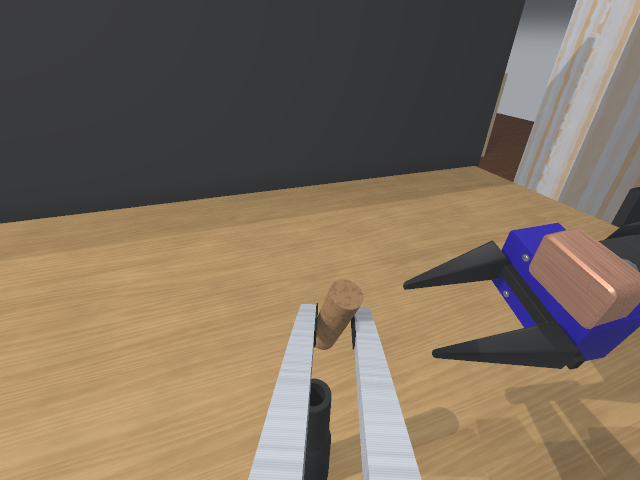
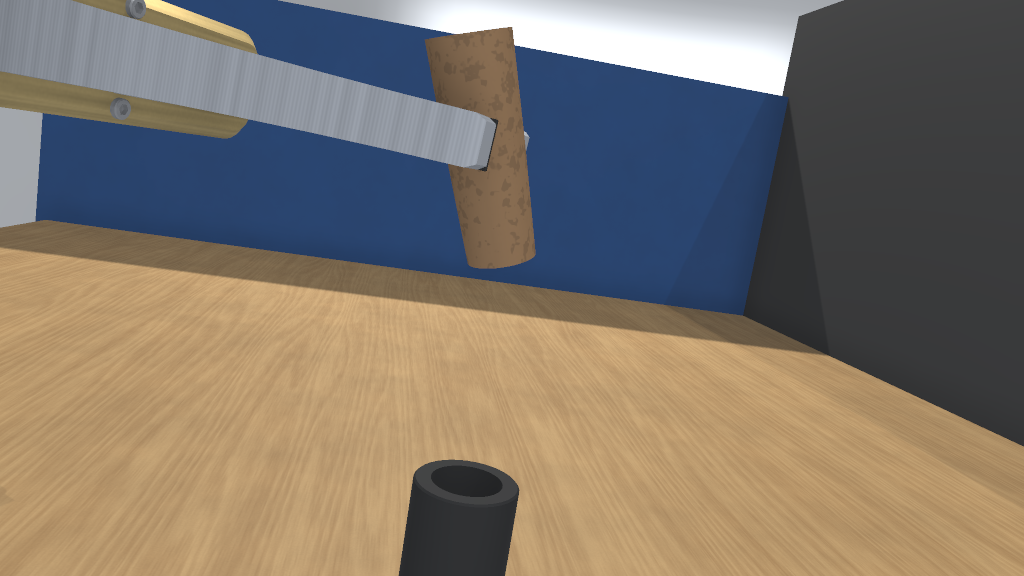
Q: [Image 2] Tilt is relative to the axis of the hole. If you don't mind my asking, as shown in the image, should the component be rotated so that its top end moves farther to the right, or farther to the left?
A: Its top end should move 17° farther to the right.
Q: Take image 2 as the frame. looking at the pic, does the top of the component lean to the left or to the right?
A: left
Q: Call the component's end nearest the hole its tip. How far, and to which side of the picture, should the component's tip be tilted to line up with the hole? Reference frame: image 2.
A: 17° to the left
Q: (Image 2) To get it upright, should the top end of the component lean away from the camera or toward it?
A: away
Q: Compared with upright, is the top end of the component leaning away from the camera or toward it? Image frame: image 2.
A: toward
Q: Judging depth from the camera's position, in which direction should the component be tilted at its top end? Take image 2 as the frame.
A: Away from the camera's position
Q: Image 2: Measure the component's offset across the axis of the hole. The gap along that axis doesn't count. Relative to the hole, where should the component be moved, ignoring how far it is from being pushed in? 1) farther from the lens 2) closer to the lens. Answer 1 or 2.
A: 1
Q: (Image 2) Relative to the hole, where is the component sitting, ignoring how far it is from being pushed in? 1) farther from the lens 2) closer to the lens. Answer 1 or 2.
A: 2
